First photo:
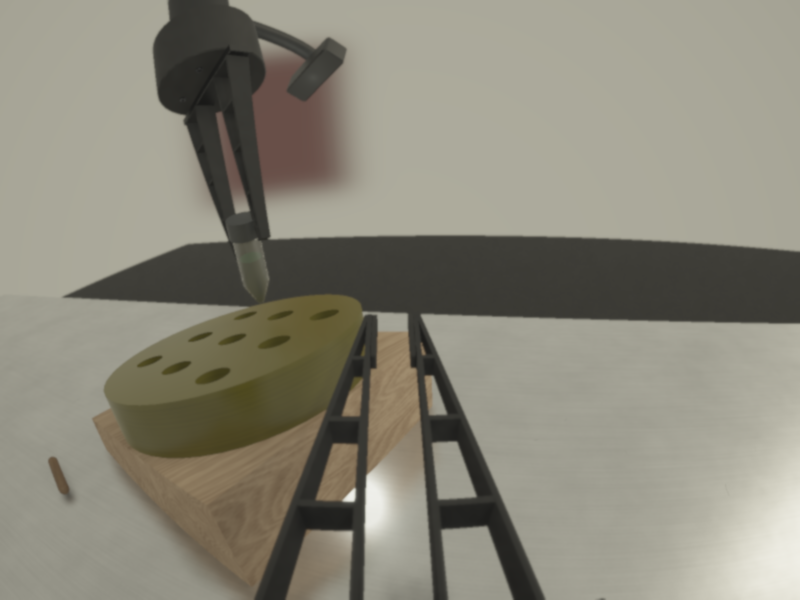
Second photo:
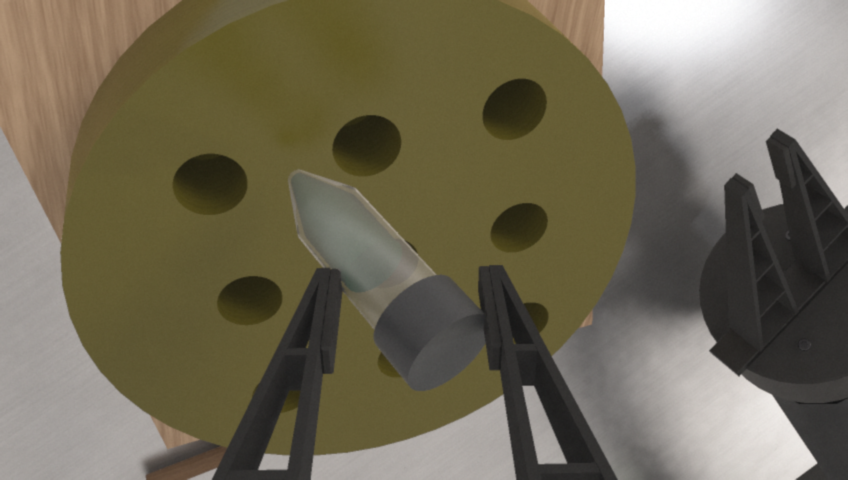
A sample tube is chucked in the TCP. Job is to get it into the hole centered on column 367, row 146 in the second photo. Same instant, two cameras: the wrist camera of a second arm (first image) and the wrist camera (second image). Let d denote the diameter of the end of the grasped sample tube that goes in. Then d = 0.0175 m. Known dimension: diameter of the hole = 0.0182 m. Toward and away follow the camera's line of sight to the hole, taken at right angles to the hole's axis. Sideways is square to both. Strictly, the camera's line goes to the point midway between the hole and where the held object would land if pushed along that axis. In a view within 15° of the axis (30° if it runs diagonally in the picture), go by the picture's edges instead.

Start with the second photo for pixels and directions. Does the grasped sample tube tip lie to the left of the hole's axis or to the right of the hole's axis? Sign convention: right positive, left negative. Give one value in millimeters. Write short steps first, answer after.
Tip at [295, 177], hole at [367, 146]
Gap along the axis ≈ 9.4 mm
Pushed straight in, it lands at [290, 157]
Its miss has a component of 76.1 px left
Scale that way ≈ 3.95 px/mm
Offset = 76.1 / 3.95 = 19.3 mm
So: -19.3
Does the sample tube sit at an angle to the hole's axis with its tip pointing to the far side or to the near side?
near side
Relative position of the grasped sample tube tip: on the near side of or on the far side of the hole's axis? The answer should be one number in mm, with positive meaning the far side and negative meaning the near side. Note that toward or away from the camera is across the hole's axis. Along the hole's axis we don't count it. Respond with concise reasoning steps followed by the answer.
The second photo: tip at [295, 177], hole at [367, 146]
The first photo: tip at [261, 301], hole at [280, 315]
Let g be the gap along the axis, d the offset away from the second photo's camera, and s the offset to the right in the second photo
s ≈ -19.3 mm
In the second photo it looks -0.2 mm out along the axis: 0.55 g + 0.83 d + 0.07 s = -0.2
In the first photo it looks 12.8 mm out along the axis: 0.98 g - 0.15 d - 0.15 s = 12.8
Solving: g = 9.4 mm, d = -4.8 mm
So: -4.8
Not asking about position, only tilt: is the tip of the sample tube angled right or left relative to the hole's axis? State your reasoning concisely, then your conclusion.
Tip at [295, 177]
50 mm back along its center line: [415, 313]
If it were straight, that would be at [335, 313]
The difference has a component of 74.2 px right
At about 4.97 px/mm, that's 74.2 / 4.97 = 14.9 mm
Its tail end leans asin(14.9 / 50) = 17° that way, so its tip points left
So: left
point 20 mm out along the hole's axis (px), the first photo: [271, 286]
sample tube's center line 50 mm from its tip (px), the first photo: [245, 235]
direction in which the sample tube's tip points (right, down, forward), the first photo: [0.03, 0.82, 0.57]
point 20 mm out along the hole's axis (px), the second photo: [386, 188]
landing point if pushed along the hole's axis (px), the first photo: [264, 314]
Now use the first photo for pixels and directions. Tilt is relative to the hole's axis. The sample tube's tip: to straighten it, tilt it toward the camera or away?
Toward, by 22°.
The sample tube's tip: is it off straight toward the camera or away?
Away, by 22°.
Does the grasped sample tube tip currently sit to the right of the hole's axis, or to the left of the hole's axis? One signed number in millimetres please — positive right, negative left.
-9.9
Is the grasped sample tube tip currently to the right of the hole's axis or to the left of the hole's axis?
left
